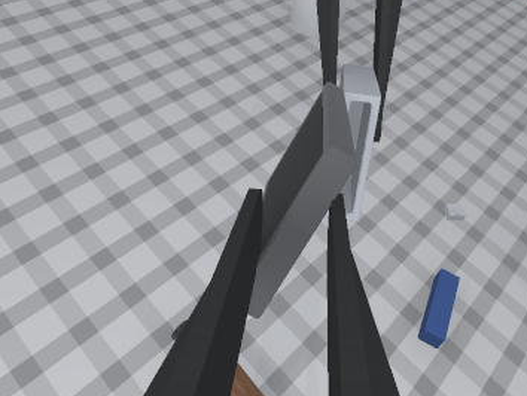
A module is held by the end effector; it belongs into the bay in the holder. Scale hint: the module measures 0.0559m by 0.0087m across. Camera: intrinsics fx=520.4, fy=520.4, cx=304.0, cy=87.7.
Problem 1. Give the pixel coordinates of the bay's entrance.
[351, 160]
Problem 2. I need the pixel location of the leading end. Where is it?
[304, 138]
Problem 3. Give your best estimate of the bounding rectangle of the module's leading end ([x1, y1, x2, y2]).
[265, 80, 344, 193]
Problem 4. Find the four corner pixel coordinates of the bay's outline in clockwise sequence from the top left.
[351, 101], [372, 104], [352, 214], [332, 212]
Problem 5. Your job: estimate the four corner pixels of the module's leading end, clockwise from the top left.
[327, 80], [344, 90], [281, 193], [265, 184]
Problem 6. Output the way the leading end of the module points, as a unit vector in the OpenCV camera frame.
[0.03, -0.21, 0.98]
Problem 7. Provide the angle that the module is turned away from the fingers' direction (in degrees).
0
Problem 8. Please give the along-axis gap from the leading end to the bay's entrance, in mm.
3.4
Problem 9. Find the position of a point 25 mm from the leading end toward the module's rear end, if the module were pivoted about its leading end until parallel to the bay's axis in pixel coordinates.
[300, 164]
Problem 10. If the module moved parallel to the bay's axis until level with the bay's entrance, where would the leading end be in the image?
[304, 135]
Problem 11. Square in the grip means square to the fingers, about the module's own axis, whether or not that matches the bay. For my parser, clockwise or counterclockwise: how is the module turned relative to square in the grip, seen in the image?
clockwise
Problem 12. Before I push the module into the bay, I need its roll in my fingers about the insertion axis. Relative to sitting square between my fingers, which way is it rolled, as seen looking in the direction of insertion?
Clockwise
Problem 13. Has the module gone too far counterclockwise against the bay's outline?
No
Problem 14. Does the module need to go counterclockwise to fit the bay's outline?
Yes
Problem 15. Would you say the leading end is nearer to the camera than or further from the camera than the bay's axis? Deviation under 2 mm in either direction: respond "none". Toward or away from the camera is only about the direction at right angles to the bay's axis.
nearer
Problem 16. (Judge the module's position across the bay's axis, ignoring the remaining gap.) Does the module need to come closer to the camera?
No.
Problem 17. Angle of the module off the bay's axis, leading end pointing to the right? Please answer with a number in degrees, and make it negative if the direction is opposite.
-1
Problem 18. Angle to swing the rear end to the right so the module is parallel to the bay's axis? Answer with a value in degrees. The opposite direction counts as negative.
-1
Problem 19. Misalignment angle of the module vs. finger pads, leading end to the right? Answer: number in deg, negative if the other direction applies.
0
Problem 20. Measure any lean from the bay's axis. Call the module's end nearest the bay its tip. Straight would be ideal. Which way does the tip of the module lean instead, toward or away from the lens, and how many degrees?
Away from the lens, 7°
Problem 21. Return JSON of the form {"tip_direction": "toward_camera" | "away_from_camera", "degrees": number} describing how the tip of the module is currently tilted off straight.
{"tip_direction": "away_from_camera", "degrees": 7}
